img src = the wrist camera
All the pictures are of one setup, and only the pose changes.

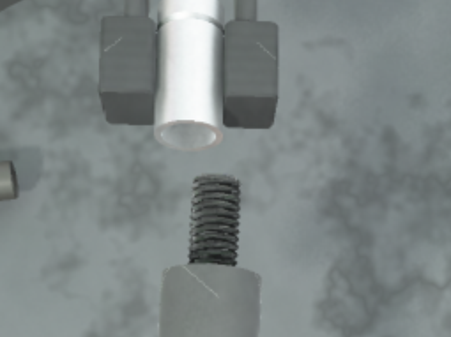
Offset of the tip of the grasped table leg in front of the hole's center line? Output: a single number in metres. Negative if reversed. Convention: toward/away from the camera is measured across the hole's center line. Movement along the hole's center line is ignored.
-0.0003
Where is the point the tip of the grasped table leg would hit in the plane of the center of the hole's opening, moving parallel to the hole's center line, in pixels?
(217, 137)
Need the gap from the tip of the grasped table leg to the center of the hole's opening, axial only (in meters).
0.0091 m

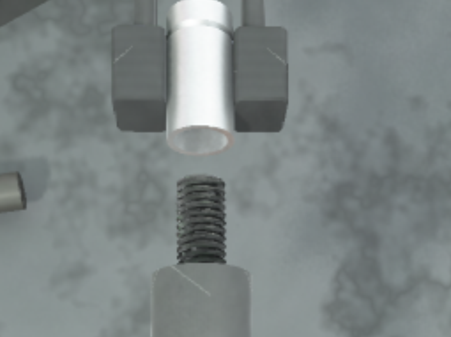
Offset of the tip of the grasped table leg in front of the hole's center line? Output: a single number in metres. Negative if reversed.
0.0000
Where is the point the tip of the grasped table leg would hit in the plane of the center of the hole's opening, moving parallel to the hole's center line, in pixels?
(200, 141)
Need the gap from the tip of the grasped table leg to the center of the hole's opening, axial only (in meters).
0.0088 m

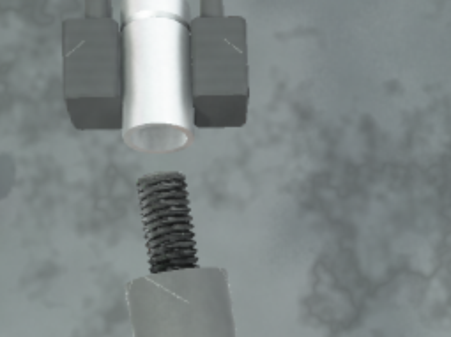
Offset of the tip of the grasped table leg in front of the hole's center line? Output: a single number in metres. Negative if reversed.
-0.0001
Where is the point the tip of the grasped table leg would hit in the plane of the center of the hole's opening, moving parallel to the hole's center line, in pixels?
(159, 139)
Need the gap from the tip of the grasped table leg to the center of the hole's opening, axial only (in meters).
0.0079 m
